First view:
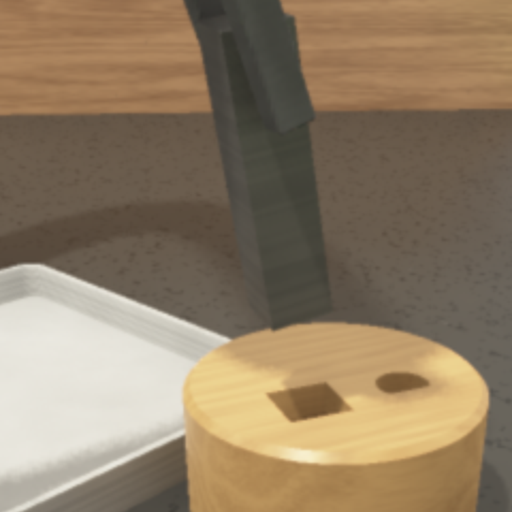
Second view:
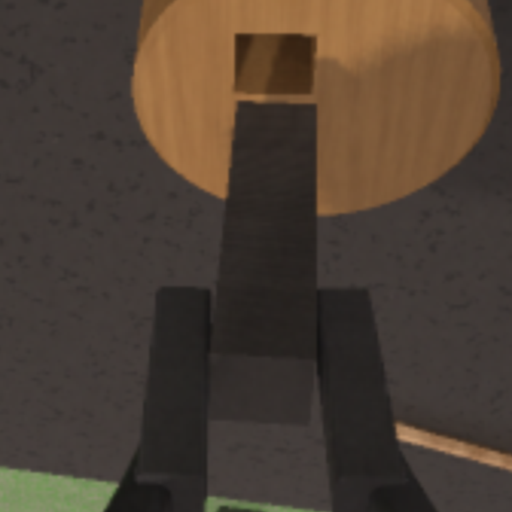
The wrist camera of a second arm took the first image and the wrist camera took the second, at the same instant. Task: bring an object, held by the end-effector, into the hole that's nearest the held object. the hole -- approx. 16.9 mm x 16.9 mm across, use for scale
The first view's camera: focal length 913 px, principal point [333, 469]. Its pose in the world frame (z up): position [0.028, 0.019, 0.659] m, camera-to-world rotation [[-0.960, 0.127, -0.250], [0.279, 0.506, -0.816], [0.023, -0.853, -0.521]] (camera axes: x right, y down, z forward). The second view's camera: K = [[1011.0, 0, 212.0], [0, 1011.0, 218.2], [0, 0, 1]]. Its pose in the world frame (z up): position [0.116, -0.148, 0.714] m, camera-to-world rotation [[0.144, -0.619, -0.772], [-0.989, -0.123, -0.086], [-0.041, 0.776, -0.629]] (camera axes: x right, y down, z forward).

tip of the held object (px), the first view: [290, 309]
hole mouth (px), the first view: [308, 401]
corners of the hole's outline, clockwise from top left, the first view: [264, 393], [325, 382], [354, 410], [290, 422]
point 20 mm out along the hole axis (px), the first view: [309, 326]
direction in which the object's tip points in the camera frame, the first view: [0.11, 0.79, 0.60]
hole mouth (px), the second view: [274, 64]
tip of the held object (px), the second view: [275, 134]
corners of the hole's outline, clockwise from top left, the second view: [234, 32], [317, 34], [312, 95], [233, 93]
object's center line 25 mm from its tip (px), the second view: [270, 221]
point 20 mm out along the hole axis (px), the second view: [274, 134]
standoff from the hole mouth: 0.0249 m
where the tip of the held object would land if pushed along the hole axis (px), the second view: [275, 47]
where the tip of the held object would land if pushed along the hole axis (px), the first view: [290, 405]

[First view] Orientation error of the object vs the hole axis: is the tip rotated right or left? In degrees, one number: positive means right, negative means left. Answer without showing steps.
+8

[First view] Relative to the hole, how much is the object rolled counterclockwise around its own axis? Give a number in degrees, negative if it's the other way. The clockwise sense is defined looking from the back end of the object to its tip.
0

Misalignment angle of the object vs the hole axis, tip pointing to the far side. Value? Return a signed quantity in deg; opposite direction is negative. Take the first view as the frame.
+6

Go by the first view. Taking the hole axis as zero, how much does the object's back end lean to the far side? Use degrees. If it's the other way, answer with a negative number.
-6

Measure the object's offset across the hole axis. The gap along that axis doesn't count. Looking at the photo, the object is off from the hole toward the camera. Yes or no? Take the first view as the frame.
Yes

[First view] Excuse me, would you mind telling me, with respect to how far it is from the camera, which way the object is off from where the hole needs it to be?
Too near the camera

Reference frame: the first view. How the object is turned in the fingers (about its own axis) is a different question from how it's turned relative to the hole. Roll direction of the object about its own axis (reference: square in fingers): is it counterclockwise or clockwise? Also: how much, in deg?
clockwise, 1°

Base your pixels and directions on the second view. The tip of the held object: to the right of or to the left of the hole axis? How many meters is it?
right, 0.0002 m
